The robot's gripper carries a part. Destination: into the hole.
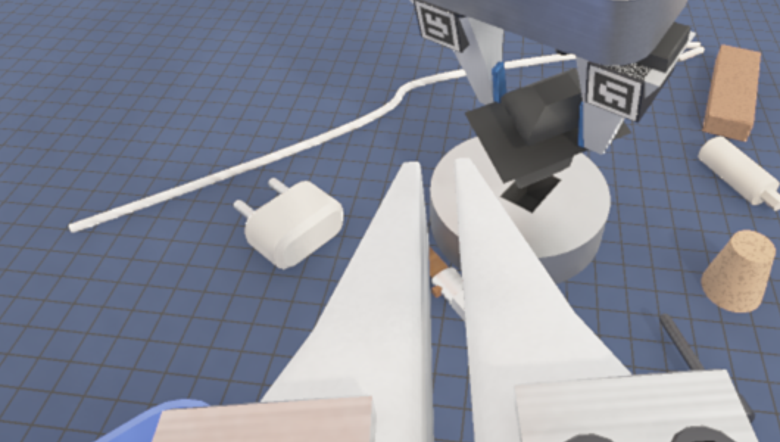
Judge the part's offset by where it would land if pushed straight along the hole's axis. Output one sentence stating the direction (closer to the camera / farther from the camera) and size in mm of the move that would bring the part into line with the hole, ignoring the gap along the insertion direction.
Move it 9.2 mm farther from the camera.
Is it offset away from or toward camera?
Toward
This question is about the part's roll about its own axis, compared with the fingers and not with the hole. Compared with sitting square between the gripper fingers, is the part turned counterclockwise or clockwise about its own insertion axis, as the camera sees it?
Clockwise
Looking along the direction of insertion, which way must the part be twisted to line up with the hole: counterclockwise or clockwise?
counterclockwise
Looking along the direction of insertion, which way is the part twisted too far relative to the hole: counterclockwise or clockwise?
clockwise
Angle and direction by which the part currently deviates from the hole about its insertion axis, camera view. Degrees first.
29.2° clockwise
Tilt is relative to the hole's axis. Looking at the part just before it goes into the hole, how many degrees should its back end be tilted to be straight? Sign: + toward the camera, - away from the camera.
-17.8°
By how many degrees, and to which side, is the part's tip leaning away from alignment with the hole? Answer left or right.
3.7 degrees, left
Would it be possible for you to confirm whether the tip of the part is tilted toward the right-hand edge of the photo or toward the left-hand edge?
It is tilted toward the left-hand edge.
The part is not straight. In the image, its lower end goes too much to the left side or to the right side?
left
